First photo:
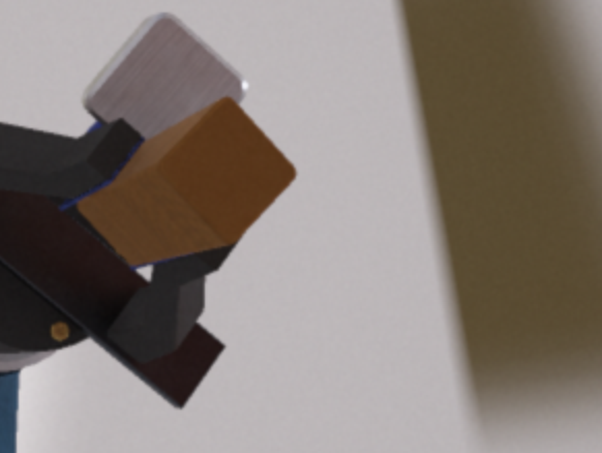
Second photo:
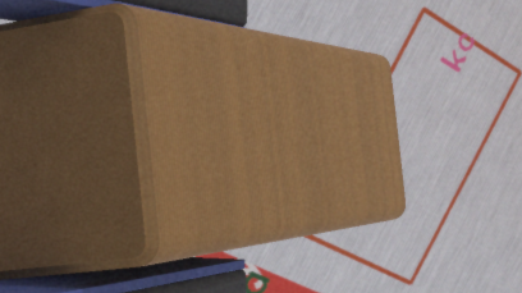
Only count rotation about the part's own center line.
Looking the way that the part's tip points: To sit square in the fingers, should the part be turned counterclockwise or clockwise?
clockwise
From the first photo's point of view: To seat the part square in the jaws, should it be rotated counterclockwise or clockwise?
counterclockwise
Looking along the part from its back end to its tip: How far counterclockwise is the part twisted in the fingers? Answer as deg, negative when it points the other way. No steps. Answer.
6.8
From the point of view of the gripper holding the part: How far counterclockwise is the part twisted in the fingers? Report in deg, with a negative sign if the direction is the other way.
6.8
